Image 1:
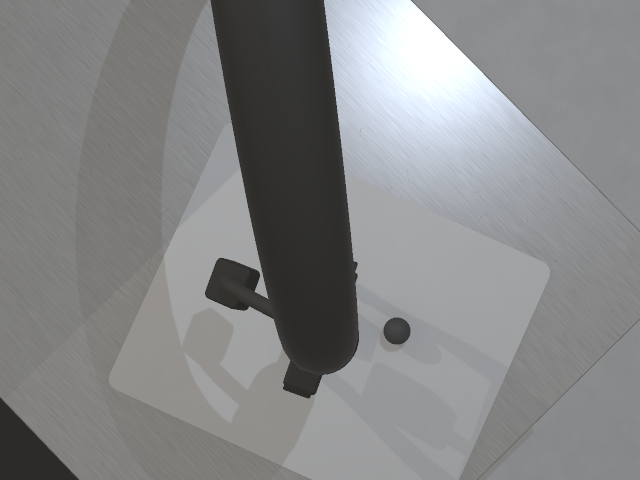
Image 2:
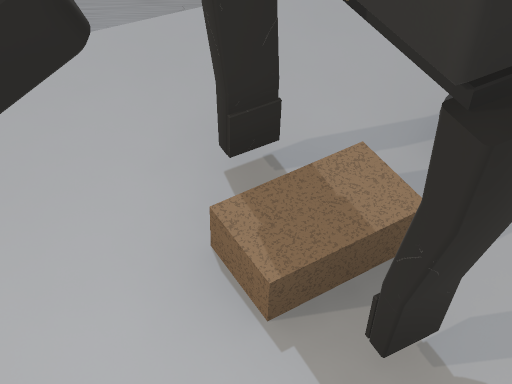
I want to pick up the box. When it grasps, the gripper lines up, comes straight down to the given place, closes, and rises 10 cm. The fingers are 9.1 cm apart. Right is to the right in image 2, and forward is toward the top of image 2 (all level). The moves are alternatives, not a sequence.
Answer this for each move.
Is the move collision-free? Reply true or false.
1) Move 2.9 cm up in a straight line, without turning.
true
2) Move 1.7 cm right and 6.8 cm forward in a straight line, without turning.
false
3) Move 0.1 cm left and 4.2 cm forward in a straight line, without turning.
false
